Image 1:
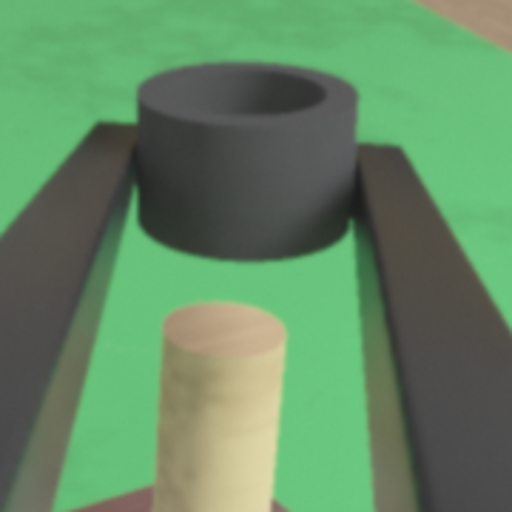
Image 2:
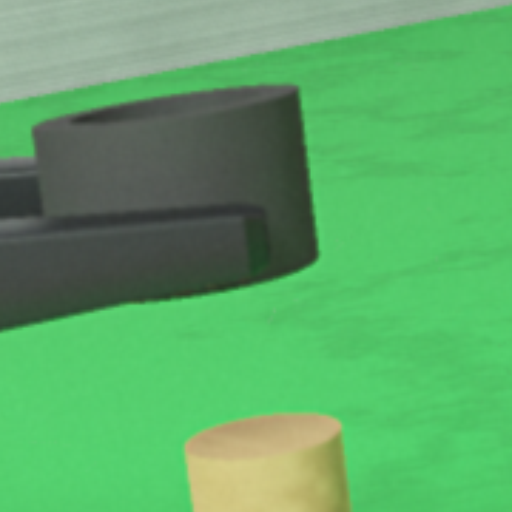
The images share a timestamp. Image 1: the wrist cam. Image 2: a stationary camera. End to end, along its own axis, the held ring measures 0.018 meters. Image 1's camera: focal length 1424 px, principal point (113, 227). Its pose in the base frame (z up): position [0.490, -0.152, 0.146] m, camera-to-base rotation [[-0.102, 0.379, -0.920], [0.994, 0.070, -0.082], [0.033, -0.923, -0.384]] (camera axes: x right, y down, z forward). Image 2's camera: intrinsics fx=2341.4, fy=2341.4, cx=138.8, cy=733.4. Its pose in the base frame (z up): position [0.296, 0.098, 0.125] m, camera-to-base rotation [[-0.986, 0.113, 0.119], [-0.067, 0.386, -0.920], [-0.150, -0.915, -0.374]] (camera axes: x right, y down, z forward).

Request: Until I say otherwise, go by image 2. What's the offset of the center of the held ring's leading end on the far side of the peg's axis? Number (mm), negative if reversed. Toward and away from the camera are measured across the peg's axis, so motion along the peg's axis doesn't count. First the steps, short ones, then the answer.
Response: Image 2: bottom at (188, 276), peg at (262, 436)
Image 1: bottom at (243, 220), peg at (223, 328)
Let g be the gap along the axis, d the offset away from image 2's camera, and s the offset to the right in image 2
s ≈ -5.6 mm
In image 2 it looks 17.8 mm out along the axis: 0.96 g + 0.26 d = 17.8
In image 1 it looks 1.6 mm across the axis (right is positive): -1.0 d - 0.07 s = 1.6
Solving: g = 18.9 mm, d = -1.2 mm
Answer: -1.2

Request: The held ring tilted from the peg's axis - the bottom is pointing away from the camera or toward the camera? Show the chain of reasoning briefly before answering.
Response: Bottom at (188, 276)
10 mm back along its center line: (175, 181)
If it were straight, that would be at (174, 182)
The difference has a component of 0.6 px away from the camera
At about 1.53 px/mm, that's 0.6 / 1.53 = 0.4 mm
Its top leans asin(0.4 / 10) = 2° that way, so its bottom points toward the camera
Answer: Toward

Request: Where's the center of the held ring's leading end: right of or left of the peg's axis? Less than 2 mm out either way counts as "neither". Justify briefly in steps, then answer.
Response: Bottom at (188, 276), peg at (262, 436)
Gap along the axis ≈ 18.8 mm
Pushed straight on, it lands at (212, 446)
Its miss has a component of 50.9 px left
Scale that way ≈ 9.13 px/mm
Offset = 50.9 / 9.13 = 5.6 mm
Answer: Left
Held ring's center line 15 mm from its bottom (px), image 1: (246, 111)
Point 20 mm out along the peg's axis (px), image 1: (233, 196)
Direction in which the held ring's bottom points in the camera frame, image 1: [0.01, 0.92, 0.38]
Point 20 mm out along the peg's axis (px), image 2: (238, 255)
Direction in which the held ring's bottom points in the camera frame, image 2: [0.15, 0.93, 0.34]
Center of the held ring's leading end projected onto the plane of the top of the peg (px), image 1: (233, 347)
